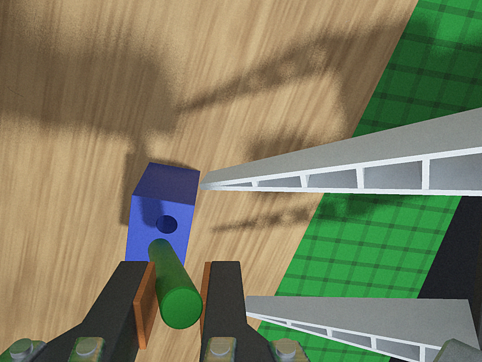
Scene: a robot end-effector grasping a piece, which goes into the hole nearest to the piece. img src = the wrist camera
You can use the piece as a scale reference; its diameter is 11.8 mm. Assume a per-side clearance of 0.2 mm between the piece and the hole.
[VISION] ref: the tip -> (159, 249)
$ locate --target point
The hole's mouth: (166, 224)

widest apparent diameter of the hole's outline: 22 px
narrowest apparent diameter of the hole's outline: 18 px
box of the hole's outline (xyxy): [155, 215, 177, 233]
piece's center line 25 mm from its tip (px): (163, 260)
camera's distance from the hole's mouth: 21.3 cm
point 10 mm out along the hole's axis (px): (164, 233)
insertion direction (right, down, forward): [-0.04, -0.39, 0.92]
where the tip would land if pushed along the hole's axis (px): (167, 224)
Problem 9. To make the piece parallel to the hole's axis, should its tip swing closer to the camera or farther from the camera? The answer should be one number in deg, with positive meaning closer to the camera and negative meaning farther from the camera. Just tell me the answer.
26
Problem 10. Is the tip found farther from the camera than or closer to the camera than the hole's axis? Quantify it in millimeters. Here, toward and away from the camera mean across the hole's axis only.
0.0 mm
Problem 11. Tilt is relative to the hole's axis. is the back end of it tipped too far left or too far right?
right
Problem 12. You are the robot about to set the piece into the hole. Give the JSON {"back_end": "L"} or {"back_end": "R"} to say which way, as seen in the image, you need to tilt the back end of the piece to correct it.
{"back_end": "L"}
